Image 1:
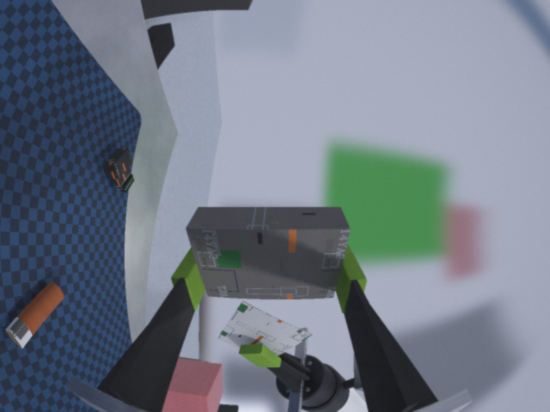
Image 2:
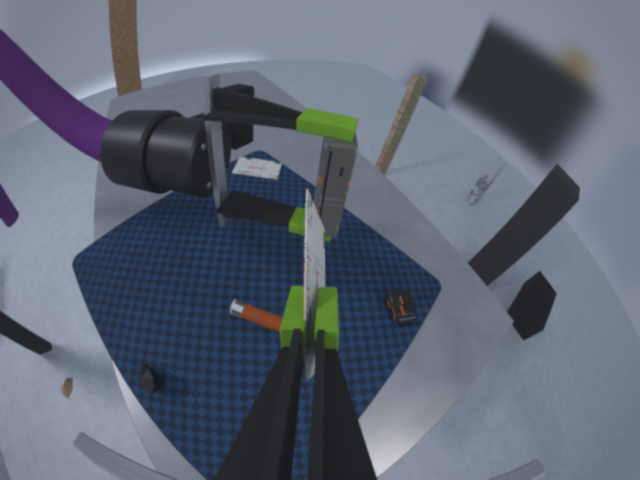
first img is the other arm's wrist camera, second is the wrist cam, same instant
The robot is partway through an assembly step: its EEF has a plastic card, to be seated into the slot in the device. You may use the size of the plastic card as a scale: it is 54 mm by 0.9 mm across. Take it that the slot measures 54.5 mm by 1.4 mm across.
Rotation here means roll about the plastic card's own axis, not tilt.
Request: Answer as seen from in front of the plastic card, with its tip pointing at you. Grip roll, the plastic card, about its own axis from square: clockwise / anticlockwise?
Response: Clockwise
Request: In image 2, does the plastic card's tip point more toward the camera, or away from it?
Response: Away
